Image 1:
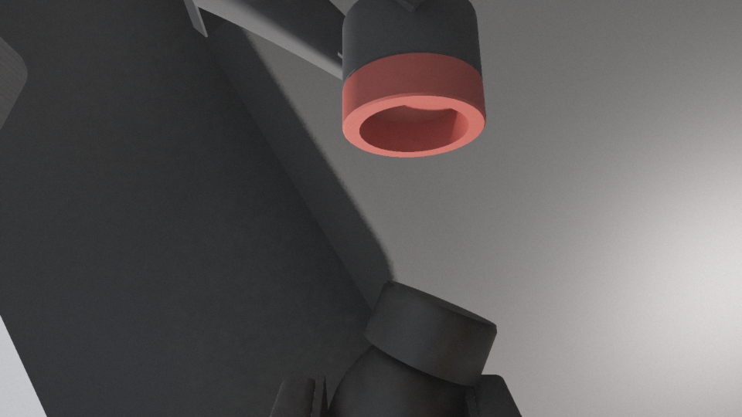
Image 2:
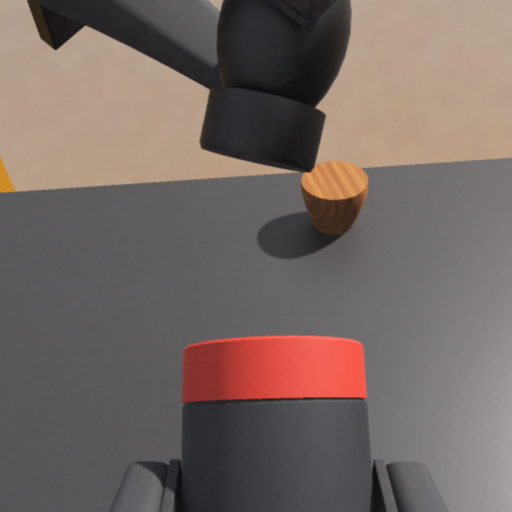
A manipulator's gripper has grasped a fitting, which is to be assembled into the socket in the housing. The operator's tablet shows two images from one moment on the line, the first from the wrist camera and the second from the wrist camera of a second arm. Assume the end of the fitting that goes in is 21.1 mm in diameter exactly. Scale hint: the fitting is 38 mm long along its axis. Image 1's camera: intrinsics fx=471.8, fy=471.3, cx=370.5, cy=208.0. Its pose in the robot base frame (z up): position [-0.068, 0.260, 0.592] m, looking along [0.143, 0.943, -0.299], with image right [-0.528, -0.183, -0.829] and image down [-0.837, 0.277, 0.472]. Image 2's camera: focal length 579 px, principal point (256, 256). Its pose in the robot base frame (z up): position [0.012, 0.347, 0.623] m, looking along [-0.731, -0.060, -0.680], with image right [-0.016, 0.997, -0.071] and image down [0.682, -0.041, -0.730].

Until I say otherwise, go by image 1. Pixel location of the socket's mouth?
(413, 130)
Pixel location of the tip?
(441, 301)
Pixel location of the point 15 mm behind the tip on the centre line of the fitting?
(409, 382)
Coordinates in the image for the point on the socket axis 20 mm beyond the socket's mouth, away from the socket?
(418, 228)
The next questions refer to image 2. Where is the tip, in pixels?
(255, 160)
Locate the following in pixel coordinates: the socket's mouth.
(272, 347)
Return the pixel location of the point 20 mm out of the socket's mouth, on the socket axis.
(268, 228)
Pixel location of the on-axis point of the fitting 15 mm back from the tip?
(274, 76)
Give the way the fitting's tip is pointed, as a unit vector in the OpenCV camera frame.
[-0.21, 0.97, 0.11]
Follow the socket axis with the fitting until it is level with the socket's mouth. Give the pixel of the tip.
(260, 350)
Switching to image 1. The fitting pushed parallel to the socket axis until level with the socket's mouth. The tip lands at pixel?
(431, 127)
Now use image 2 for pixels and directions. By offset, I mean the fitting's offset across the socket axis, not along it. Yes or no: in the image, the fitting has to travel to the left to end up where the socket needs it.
No
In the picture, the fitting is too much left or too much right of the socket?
Too much left
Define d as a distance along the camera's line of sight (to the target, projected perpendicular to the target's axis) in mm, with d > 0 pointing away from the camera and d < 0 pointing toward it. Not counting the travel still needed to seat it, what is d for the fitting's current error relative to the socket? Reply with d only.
3
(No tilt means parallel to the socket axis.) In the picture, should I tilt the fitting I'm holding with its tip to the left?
No
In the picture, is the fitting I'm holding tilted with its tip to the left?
Yes
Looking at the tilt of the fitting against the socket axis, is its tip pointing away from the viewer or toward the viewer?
away
